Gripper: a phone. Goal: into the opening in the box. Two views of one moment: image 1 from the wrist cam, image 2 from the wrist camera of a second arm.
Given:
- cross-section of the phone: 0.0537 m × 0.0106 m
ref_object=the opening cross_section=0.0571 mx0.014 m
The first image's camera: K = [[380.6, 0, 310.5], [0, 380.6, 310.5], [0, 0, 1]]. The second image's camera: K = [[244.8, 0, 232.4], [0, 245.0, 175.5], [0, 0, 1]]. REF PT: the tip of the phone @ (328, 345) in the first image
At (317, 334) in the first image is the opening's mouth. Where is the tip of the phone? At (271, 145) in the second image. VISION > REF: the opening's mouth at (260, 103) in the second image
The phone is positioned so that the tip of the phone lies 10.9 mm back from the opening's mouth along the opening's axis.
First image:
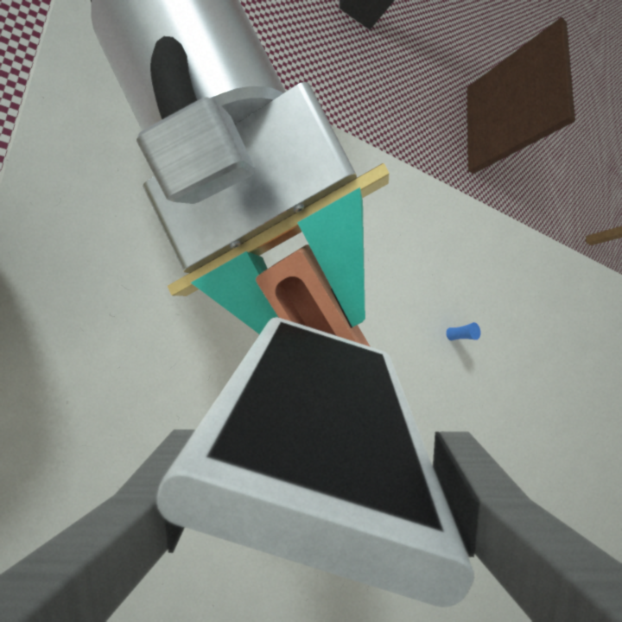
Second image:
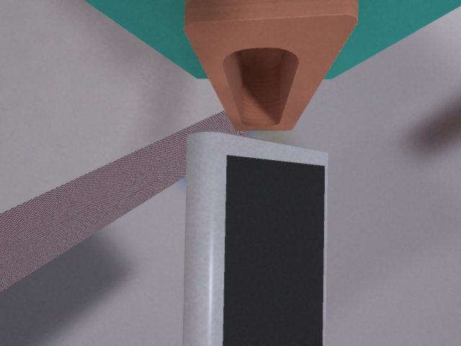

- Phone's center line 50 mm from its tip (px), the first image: (324, 400)
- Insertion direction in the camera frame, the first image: [0.07, -0.23, 0.97]
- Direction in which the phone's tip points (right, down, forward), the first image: [0.07, -0.23, 0.97]
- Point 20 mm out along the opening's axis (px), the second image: (259, 176)
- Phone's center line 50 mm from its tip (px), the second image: (268, 318)
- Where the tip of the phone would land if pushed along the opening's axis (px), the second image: (272, 107)
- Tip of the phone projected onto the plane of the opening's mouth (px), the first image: (328, 338)
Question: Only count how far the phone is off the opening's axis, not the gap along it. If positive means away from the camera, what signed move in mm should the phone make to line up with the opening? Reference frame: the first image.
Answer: -1.2 mm
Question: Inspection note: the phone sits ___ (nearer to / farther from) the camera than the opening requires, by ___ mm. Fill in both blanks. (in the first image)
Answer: Farther from, 1.2 mm
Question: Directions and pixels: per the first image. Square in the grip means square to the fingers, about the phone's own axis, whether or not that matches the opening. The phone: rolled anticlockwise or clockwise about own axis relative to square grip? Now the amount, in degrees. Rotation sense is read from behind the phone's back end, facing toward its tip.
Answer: Clockwise, 18°
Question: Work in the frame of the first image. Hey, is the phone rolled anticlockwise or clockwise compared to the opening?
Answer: Anticlockwise
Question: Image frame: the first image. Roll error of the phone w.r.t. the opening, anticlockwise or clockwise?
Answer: Anticlockwise
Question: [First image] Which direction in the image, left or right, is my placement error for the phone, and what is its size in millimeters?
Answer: Right, 5.2 mm
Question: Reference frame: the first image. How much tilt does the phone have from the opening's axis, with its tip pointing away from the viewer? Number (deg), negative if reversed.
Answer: 0
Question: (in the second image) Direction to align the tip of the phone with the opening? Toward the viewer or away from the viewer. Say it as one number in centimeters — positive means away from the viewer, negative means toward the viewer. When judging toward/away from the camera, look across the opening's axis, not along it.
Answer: -0.42
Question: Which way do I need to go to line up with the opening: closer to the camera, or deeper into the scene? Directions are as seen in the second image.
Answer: Closer to the camera.
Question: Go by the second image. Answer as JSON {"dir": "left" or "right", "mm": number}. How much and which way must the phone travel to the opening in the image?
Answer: {"dir": "left", "mm": 3.3}
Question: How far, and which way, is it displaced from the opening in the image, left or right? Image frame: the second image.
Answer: 3.3 mm right
